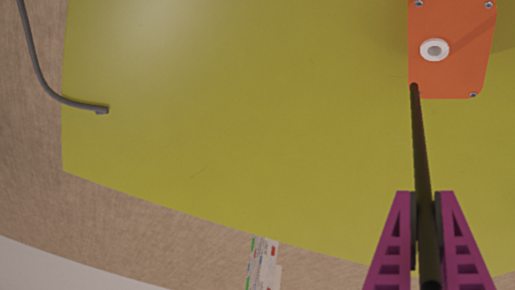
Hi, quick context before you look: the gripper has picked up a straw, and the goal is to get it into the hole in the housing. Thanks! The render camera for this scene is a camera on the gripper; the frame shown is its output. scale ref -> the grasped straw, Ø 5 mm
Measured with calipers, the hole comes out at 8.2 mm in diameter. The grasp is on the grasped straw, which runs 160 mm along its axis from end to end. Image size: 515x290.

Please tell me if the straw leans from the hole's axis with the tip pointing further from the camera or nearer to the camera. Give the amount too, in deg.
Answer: Further, 34 deg
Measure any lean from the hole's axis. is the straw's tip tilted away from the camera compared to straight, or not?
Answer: yes
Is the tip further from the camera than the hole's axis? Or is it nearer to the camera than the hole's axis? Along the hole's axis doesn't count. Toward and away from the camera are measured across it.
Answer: Further
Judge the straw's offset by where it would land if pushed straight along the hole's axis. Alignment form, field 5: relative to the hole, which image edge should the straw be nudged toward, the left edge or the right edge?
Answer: Right edge
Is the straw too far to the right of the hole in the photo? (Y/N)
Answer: N
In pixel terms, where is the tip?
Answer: [414, 86]
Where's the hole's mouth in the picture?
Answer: [434, 51]
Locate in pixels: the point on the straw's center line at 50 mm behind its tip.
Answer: [416, 115]
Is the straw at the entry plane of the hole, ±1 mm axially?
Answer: No
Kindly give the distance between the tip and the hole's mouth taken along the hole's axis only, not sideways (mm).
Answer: 13.6 mm
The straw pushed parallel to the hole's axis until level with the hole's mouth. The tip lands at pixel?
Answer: [413, 68]
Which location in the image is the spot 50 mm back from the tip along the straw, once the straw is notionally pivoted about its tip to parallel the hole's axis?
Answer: [415, 164]
